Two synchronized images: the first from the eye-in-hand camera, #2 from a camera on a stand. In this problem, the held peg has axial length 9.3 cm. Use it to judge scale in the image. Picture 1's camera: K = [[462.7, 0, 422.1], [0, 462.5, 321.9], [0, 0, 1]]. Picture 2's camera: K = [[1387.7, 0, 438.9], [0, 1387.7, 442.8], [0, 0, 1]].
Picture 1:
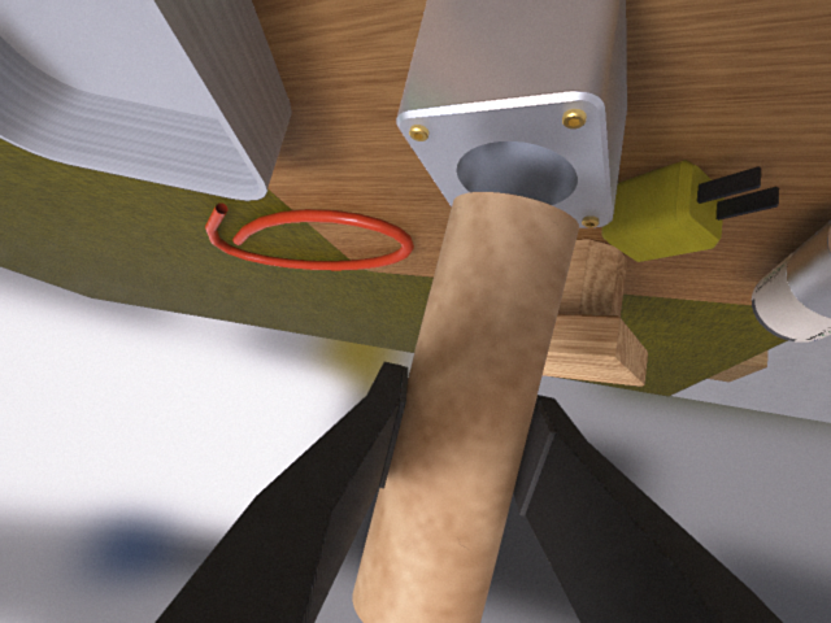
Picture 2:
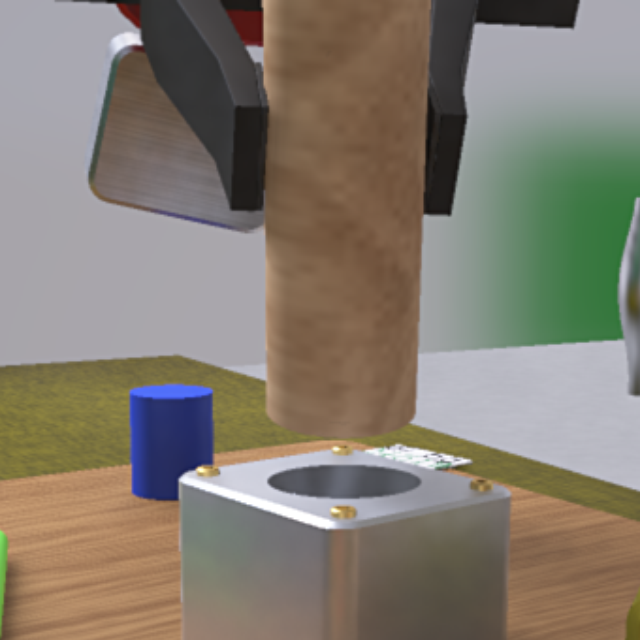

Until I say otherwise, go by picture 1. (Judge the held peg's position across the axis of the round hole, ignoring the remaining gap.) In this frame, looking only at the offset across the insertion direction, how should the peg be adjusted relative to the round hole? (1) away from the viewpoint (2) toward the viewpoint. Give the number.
1
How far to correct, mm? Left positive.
1.4 mm
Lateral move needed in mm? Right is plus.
-1.4 mm
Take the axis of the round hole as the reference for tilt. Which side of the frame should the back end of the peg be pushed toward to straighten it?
Right
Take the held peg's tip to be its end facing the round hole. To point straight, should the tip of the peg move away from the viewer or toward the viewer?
away
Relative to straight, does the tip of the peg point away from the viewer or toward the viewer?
toward
